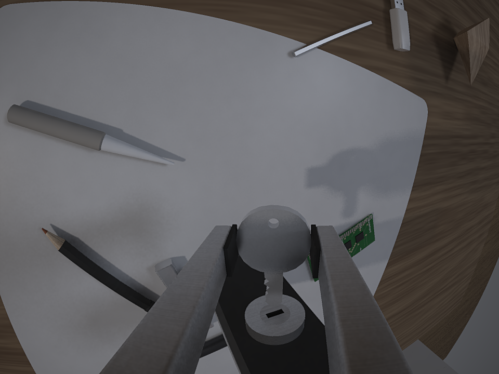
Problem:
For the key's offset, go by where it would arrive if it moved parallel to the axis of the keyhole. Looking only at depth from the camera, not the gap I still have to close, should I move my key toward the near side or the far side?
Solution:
Toward the near side.
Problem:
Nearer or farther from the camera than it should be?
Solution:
farther
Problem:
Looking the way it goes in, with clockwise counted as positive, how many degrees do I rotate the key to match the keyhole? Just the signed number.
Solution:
-27.6
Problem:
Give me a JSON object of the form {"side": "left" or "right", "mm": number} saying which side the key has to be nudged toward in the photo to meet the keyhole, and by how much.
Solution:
{"side": "right", "mm": 1}
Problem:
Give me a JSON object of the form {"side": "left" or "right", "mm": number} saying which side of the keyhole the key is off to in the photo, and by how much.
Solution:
{"side": "left", "mm": 1}
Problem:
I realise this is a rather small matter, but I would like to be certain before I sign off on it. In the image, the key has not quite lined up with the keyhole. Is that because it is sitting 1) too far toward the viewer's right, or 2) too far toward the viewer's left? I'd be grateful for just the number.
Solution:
2
